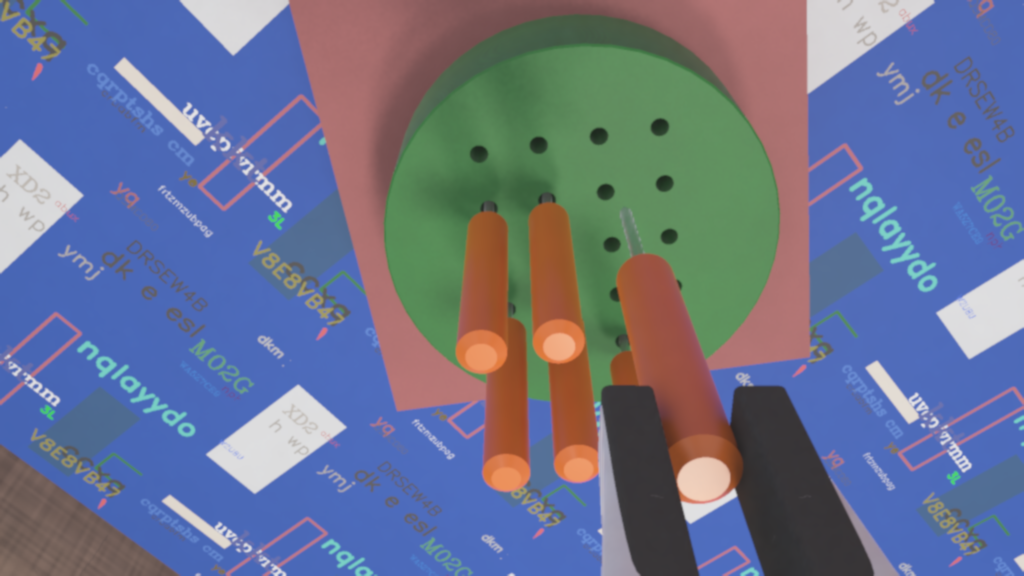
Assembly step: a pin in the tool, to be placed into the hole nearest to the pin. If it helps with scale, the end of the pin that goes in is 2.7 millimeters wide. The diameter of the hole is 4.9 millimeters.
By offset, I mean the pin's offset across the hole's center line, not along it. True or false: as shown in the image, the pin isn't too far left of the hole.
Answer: True
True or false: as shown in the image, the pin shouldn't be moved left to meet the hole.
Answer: False
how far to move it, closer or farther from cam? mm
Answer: closer, 1 mm
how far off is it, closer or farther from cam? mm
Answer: farther, 1 mm
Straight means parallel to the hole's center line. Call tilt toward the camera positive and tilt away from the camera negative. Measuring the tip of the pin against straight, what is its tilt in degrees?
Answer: -4.3°
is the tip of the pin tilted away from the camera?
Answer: yes
